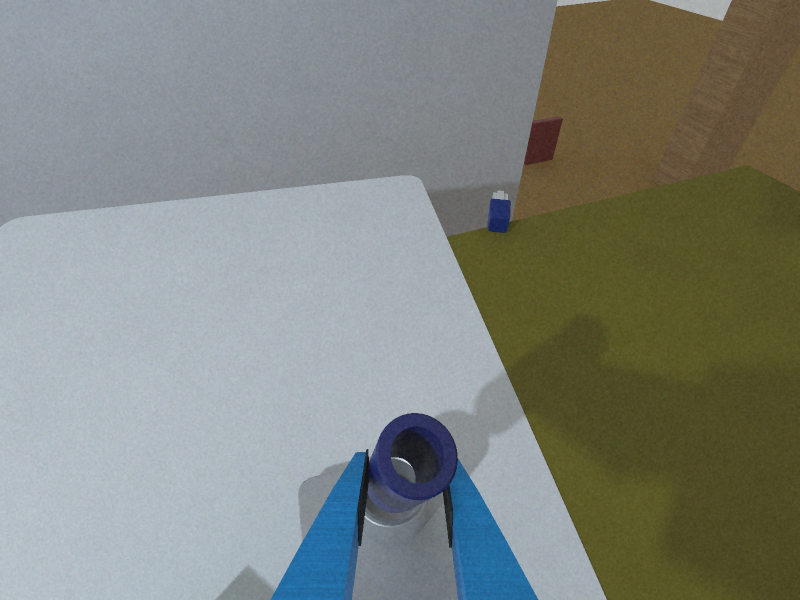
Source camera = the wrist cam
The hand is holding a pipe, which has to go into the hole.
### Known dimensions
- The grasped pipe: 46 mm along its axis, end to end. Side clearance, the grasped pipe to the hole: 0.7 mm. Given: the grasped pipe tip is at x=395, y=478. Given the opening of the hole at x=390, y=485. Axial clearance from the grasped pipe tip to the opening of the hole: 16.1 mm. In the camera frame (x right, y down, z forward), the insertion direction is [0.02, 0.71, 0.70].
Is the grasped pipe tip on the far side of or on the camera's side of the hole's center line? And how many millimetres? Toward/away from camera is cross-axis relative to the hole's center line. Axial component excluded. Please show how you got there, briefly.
Lower end at x=395, y=478, hole at x=390, y=485
Gap along the axis ≈ 16.1 mm
Pushed straight in, it lands at x=396, y=496
Its miss has a component of 10.8 px towards the camera
Scale that way ≈ 2.71 px/mm
Offset = 10.8 / 2.71 = 4.0 mm
Final answer: Camera's side, 4.0 mm
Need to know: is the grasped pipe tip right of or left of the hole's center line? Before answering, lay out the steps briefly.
Lower end at x=395, y=478, hole at x=390, y=485
Gap along the axis ≈ 16.1 mm
Pushed straight in, it lands at x=396, y=496
Its miss has a component of 5.0 px right
Scale that way ≈ 2.65 px/mm
Offset = 5.0 / 2.65 = 1.9 mm
Final answer: Right
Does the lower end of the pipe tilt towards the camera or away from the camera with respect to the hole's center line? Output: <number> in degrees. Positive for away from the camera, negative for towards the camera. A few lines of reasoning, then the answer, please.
Lower end at x=395, y=478
30 mm back along its center line: x=408, y=464
If it were straight, that would be at x=394, y=436
The difference has a component of 25.9 px towards the camera
At about 3.24 px/mm, that's 25.9 / 3.24 = 8.0 mm
Its tail end leans asin(8.0 / 30) = 15° that way, so its lower end points away from the camera
Final answer: 15
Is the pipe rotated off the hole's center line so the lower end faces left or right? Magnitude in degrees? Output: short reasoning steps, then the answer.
Lower end at x=395, y=478
30 mm back along its center line: x=408, y=464
If it were straight, that would be at x=394, y=436
The difference has a component of 12.6 px right
At about 3.39 px/mm, that's 12.6 / 3.39 = 3.7 mm
Its tail end leans asin(3.7 / 30) = 7° that way, so its lower end points left
Final answer: Left, 7°
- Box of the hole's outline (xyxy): [360, 456, 420, 517]
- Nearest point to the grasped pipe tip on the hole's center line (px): x=389, y=467
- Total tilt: 17°
